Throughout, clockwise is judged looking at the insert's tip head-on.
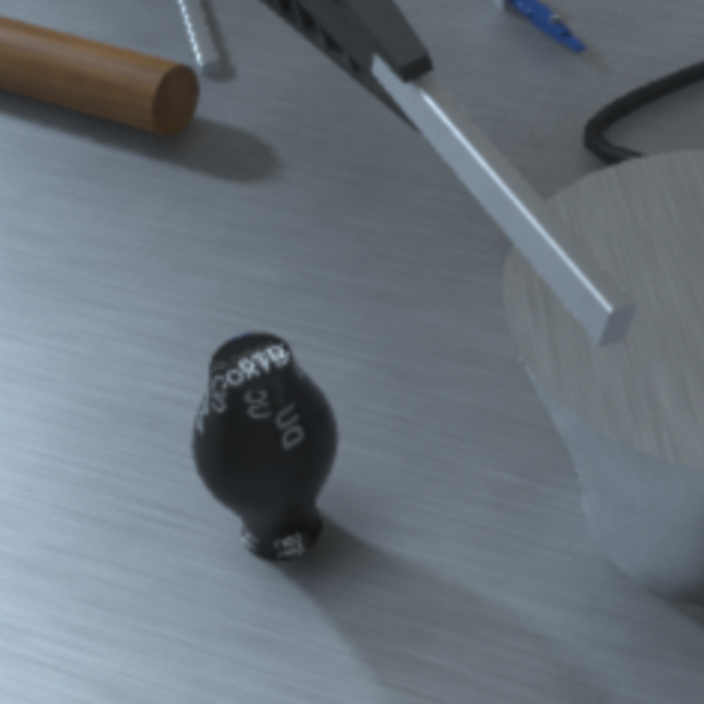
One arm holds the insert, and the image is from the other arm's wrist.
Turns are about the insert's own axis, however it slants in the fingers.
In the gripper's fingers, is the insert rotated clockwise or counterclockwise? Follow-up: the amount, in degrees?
23 degrees clockwise
